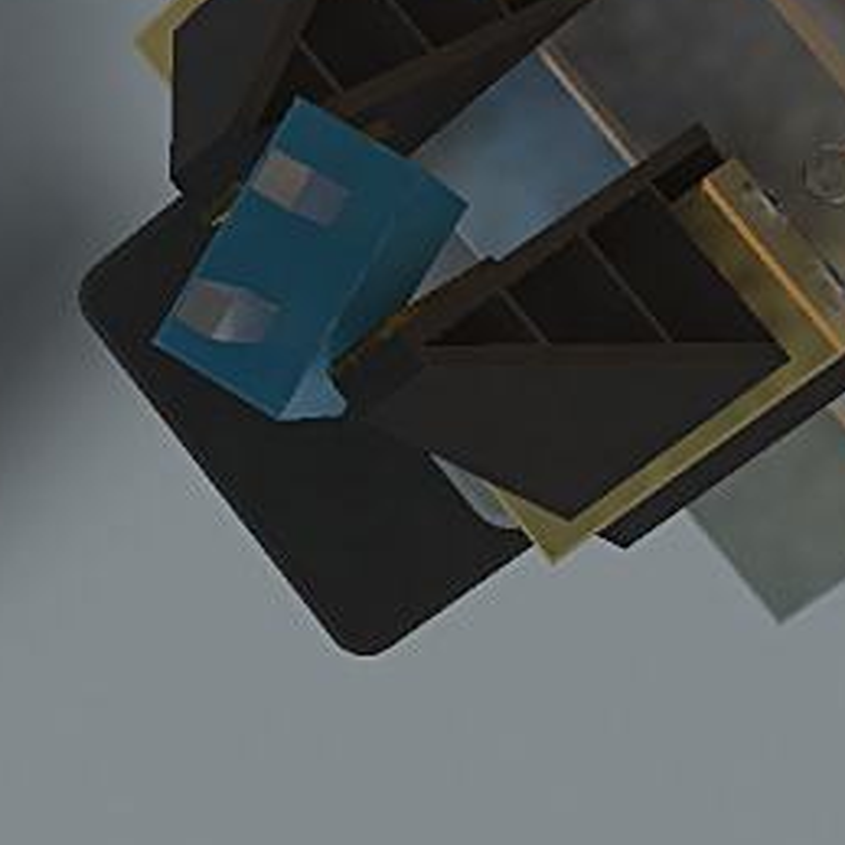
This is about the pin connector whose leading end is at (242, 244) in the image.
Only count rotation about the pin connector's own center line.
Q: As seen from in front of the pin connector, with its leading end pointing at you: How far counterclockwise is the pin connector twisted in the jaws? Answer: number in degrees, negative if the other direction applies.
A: 20
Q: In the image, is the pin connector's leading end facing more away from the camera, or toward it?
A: Toward
